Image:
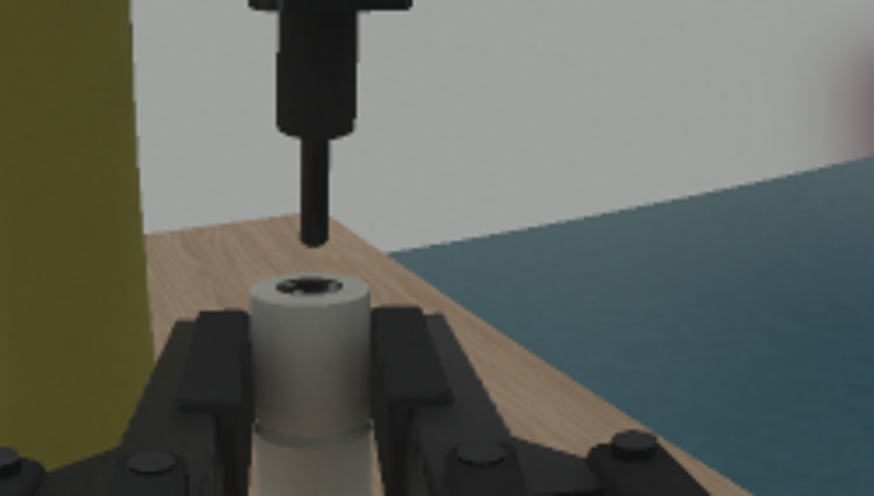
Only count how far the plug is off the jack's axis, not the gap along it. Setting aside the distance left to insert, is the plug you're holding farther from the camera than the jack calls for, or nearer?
Farther

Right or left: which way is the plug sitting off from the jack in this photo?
right

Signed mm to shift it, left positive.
0.7 mm

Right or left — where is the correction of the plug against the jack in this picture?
Left

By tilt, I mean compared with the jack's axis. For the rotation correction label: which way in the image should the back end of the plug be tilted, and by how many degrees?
Left, 2°

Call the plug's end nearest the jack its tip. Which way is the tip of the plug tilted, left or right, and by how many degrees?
Left, 2 degrees

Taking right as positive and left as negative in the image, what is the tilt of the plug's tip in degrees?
-2°

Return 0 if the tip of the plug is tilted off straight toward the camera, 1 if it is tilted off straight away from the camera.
1

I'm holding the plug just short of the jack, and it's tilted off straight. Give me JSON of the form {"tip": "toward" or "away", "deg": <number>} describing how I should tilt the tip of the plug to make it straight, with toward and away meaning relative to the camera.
{"tip": "toward", "deg": 14}
